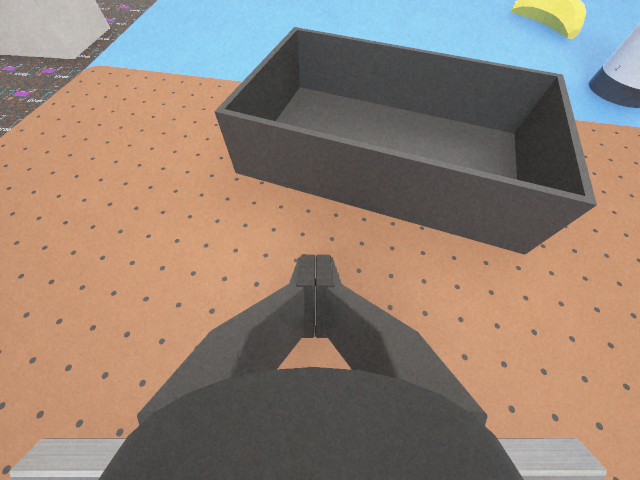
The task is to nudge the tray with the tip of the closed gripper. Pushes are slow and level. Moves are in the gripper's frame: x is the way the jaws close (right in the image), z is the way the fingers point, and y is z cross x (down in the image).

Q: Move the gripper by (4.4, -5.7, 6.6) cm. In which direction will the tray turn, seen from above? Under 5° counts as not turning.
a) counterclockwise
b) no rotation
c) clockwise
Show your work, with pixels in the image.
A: The push goes from (315, 276) to (384, 155).
In the image, it goes mostly up.
The center of mass is at (391, 134).
The push's line passes through the center of mass.
Pushing up, through the center of mass, slides it with almost no turn.
Answer: b

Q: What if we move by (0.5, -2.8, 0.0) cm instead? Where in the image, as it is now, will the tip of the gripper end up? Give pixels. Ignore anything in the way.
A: (326, 219)

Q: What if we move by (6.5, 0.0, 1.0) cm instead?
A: (439, 269)

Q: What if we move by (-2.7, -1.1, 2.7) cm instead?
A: (268, 237)

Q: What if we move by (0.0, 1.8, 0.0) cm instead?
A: (315, 308)

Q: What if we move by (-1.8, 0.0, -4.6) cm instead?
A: (256, 341)
